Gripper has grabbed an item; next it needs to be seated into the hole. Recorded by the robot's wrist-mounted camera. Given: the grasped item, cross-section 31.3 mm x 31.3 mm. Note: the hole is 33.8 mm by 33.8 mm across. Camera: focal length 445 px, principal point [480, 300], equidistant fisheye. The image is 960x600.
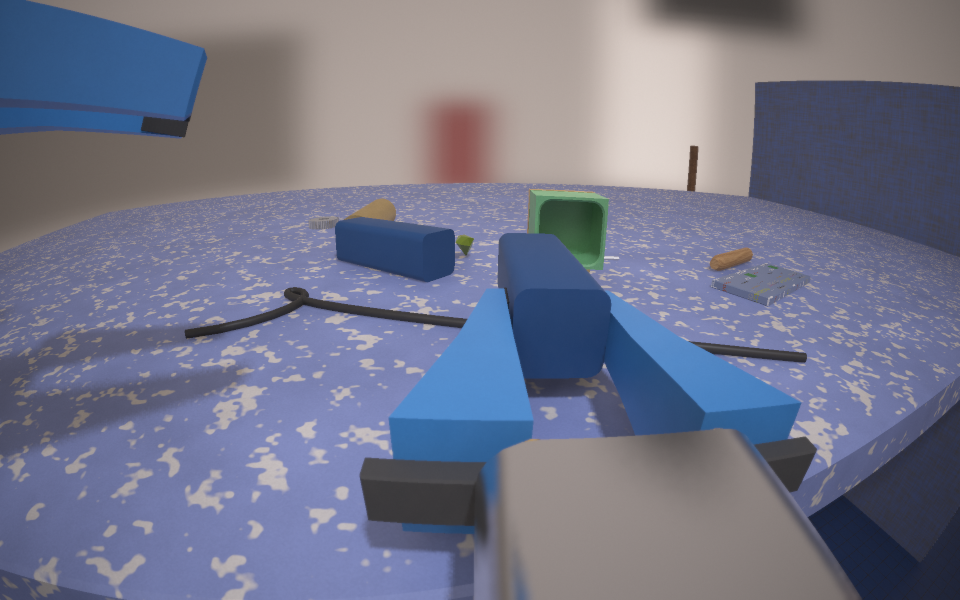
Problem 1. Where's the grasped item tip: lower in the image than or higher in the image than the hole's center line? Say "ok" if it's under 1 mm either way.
Lower

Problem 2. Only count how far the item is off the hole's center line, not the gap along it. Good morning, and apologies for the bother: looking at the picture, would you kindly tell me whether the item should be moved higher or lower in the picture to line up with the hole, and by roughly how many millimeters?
Higher, by 14.5 mm

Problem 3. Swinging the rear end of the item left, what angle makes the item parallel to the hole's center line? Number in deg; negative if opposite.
+1

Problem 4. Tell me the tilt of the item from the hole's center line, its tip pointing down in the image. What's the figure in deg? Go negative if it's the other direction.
0

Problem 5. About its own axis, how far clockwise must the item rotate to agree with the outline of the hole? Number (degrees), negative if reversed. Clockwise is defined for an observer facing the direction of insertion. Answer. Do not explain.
0

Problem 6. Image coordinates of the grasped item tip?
[528, 263]

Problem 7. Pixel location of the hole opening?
[570, 233]

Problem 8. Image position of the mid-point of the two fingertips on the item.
[546, 307]

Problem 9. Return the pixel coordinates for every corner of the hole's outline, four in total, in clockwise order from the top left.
[540, 200], [604, 203], [599, 265], [537, 263]

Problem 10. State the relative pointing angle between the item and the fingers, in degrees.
1

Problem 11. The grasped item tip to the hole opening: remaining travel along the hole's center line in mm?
7.1 mm

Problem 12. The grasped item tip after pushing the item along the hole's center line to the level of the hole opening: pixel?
[527, 259]
